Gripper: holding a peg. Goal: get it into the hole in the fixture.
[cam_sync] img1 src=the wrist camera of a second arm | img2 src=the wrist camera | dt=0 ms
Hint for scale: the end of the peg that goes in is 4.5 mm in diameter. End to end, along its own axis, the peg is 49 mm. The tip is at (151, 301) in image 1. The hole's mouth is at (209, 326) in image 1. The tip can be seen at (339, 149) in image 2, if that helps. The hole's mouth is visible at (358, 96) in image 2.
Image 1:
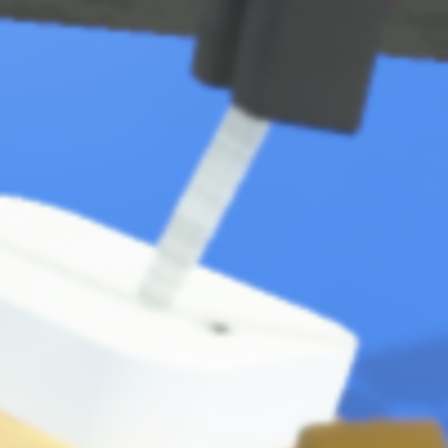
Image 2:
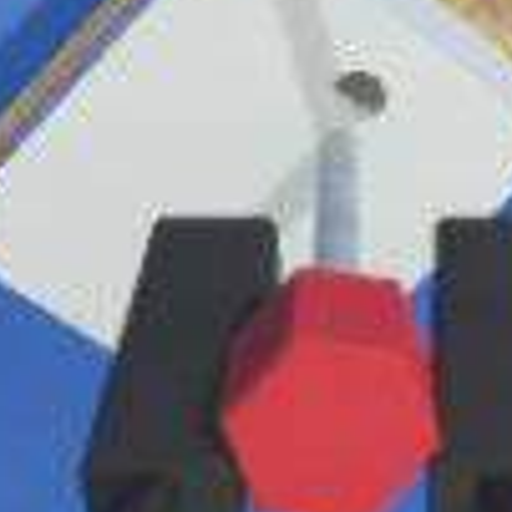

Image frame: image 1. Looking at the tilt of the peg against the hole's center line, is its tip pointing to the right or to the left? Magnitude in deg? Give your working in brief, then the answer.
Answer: Tip at (151, 301)
20 mm back along its center line: (242, 131)
If it were straight, that would be at (204, 115)
The difference has a component of 41.1 px to the right
At about 9.81 px/mm, that's 41.1 / 9.81 = 4.2 mm
Its rear end leans asin(4.2 / 20) = 12° that way, so its tip points to the left
Final answer: left, 12°
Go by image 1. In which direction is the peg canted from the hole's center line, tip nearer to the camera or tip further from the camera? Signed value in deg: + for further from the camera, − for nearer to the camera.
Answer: 1
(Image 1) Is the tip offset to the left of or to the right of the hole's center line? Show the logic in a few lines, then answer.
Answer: Tip at (151, 301), hole at (209, 326)
Gap along the axis ≈ 0.6 mm
Pushed straight in, it lands at (150, 307)
Its miss has a component of 62.3 px to the left
Scale that way ≈ 9.36 px/mm
Offset = 62.3 / 9.36 = 6.7 mm
Final answer: left
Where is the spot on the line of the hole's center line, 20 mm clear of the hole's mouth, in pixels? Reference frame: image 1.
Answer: (264, 140)
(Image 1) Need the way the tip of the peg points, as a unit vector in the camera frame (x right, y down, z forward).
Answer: [-0.45, 0.81, 0.39]
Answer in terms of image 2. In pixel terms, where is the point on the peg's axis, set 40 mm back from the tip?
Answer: (332, 365)
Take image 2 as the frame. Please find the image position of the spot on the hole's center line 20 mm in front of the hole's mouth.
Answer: (346, 218)
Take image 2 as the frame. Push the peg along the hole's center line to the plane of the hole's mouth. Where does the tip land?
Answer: (339, 146)
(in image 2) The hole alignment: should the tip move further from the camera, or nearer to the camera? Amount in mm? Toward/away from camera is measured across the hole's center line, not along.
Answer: nearer, 6.6 mm
